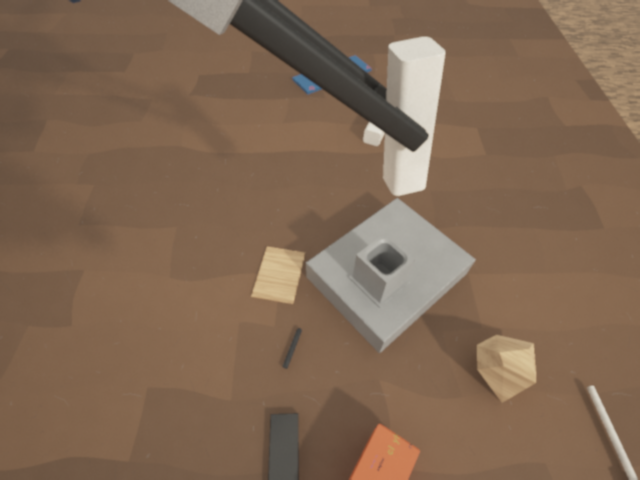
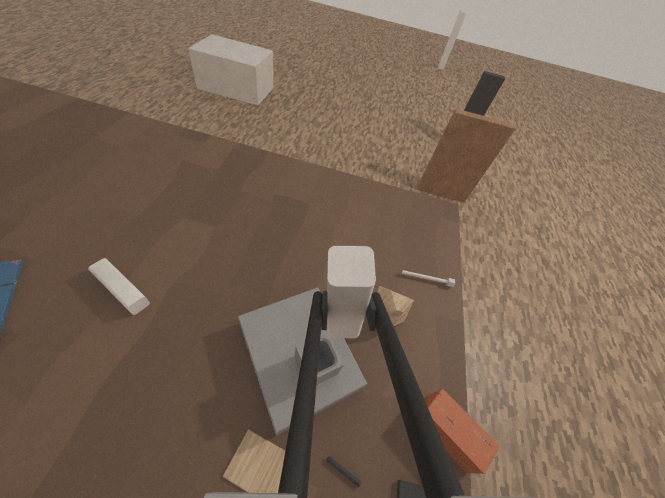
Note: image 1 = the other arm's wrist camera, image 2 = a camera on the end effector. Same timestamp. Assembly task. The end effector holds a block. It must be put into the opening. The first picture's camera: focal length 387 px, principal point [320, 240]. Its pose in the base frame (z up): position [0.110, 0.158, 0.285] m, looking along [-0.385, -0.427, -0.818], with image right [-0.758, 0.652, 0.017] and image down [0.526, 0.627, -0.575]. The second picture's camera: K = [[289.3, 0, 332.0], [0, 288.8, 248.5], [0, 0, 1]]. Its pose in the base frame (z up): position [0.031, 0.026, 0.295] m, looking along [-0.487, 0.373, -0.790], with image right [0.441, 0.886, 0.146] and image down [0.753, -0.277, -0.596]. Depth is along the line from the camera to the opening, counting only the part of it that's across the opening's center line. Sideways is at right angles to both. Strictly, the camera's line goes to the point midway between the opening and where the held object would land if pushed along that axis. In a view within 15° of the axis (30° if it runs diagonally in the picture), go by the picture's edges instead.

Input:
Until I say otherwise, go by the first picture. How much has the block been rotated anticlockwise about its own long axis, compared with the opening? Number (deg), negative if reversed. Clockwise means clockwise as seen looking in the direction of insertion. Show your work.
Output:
Across its bottom, its midline runs from [387, 185] to [420, 178]
Matched to the opening, that would run from [391, 190] to [415, 173]
So it's rolled about 27° clockwise
=> -27

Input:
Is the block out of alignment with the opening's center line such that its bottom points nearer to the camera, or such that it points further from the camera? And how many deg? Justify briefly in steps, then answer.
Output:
Bottom at [403, 181]
50 mm back along its center line: [412, 89]
If it were straight, that would be at [427, 96]
The difference has a component of 5.1 px further from the camera
At about 1.43 px/mm, that's 5.1 / 1.43 = 3.6 mm
Its top leans asin(3.6 / 50) = 4° that way, so its bottom points nearer to the camera
=> Nearer, 4°

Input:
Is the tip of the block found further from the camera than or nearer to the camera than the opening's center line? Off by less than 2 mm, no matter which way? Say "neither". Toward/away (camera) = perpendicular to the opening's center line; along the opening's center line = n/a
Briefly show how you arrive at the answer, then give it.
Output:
The first picture: bottom at [403, 181], opening at [385, 256]
The second picture: bottom at [343, 322], opening at [319, 355]
Let g be the gap along the axis, d the offset away from the first picture's camera, and s the offset to the right in the first picture
s ≈ -1.9 mm
In the first picture it looks 39.6 mm out along the axis: 0.56 g + 0.83 d + 0.01 s = 39.6
In the second picture it looks 6.5 mm across the axis (right is positive): -0.97 d + 0.24 s = 6.5
Solving: g = 81.4 mm, d = -7.2 mm
=> Nearer
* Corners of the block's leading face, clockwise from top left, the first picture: [381, 175], [413, 167], [427, 189], [393, 196]
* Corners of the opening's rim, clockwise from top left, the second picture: [301, 348], [325, 338], [337, 362], [312, 374]
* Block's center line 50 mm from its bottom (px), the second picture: [348, 284]
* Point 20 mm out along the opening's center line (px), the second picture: [322, 347]
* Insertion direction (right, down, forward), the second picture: [-0.15, 0.60, 0.79]
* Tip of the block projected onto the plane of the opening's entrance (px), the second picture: [325, 362]
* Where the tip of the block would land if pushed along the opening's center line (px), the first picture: [380, 264]

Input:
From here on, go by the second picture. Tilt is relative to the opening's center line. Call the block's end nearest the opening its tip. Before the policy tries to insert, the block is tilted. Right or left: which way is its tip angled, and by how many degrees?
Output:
Right, 6 degrees

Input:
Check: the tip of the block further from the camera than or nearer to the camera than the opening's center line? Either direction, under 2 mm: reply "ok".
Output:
Nearer

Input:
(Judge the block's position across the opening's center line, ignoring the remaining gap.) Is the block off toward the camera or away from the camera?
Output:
toward the camera
